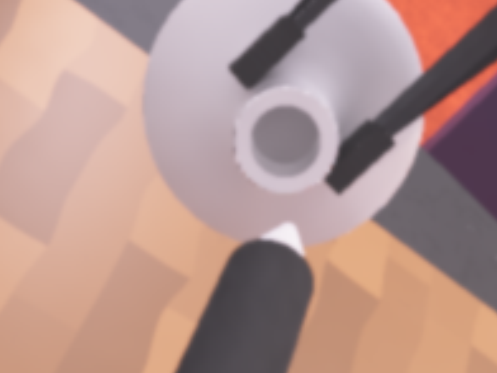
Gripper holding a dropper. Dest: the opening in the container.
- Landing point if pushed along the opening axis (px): (284, 158)
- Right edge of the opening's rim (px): (321, 142)
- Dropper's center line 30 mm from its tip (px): (249, 328)
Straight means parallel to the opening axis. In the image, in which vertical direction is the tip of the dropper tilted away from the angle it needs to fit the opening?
Up
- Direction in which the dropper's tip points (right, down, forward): [0.19, -0.59, 0.78]
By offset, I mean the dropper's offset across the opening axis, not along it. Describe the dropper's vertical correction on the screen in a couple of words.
Move it up
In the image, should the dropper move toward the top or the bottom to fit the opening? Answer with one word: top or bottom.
top
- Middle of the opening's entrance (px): (285, 142)
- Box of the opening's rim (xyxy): [249, 105, 321, 178]
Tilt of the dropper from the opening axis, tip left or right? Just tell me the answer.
Right
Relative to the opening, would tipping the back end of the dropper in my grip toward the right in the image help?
Yes
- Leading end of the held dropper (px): (288, 230)
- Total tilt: 16°
